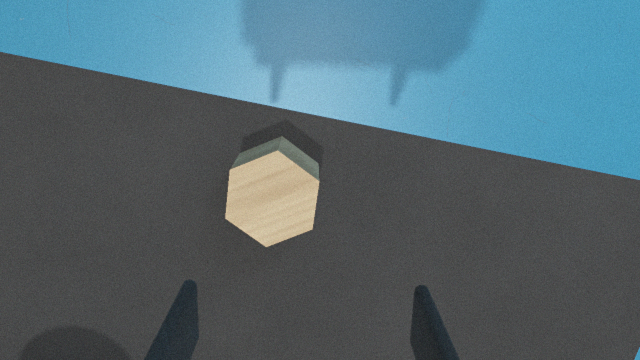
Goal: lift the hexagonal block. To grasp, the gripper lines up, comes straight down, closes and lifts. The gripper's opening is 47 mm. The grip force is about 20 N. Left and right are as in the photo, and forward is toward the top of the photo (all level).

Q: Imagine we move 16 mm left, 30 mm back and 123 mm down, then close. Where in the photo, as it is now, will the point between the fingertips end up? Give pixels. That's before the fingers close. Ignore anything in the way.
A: [274, 231]

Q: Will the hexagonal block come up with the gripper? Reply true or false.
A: false

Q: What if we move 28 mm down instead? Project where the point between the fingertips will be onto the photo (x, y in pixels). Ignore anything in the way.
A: [307, 257]

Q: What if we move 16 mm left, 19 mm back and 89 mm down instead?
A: [267, 239]

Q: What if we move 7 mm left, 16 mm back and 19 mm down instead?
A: [278, 329]
